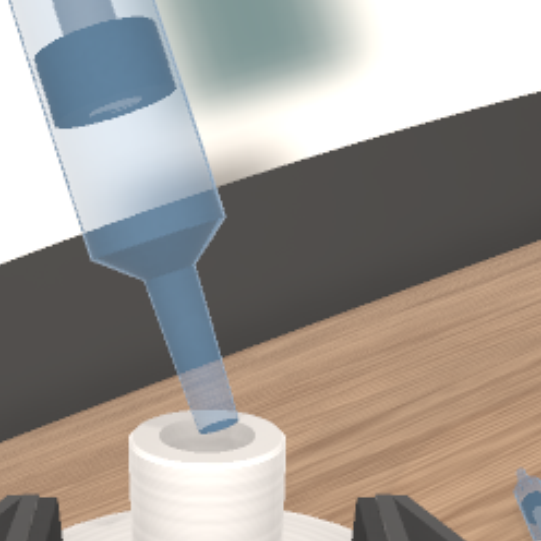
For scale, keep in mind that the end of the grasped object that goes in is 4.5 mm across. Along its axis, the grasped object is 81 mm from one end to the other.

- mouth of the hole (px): [207, 434]
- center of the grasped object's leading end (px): [218, 425]
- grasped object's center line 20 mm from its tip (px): [146, 201]
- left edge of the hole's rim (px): [158, 434]
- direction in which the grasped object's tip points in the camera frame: [0.30, 0.93, 0.19]
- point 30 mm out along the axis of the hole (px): [207, 81]
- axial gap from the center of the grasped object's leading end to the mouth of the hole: 1 mm
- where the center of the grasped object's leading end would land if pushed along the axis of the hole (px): [218, 439]
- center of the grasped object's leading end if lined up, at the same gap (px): [207, 421]
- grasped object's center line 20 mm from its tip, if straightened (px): [219, 190]
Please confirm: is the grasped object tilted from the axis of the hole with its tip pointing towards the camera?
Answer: yes
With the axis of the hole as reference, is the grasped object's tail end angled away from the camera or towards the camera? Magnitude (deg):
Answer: 7° away
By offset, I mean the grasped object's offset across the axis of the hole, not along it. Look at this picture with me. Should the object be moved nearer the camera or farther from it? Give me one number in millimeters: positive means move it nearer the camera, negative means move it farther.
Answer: -1 mm
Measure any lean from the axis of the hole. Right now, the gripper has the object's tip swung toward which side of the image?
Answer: Right
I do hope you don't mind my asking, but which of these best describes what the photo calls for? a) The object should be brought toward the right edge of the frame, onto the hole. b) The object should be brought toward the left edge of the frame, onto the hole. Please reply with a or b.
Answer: b
